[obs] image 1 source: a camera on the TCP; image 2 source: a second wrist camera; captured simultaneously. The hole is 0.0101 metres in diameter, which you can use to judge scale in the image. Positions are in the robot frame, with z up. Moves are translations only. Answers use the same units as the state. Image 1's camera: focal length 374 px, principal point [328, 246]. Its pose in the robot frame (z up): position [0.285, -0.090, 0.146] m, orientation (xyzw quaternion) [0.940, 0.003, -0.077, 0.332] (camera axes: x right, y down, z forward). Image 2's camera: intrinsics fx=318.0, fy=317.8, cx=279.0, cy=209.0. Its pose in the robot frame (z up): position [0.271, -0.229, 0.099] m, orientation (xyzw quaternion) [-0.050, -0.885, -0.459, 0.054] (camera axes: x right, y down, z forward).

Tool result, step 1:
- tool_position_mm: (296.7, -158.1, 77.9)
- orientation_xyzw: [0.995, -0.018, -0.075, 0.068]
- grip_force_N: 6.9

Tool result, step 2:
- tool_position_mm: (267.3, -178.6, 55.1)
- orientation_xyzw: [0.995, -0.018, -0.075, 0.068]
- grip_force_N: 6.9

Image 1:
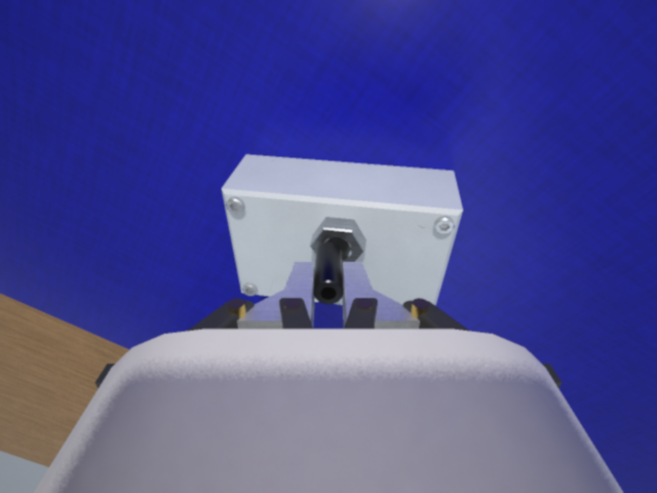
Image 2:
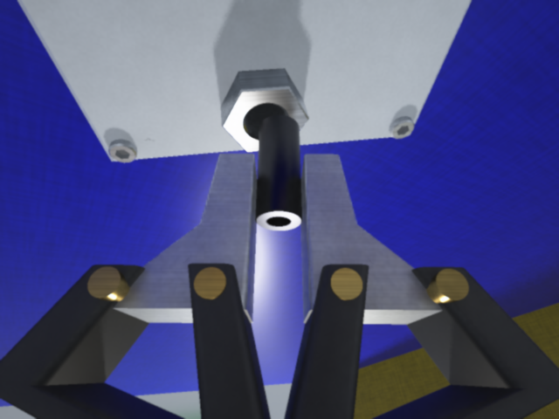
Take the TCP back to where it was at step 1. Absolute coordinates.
(296.7, -158.1, 77.9)
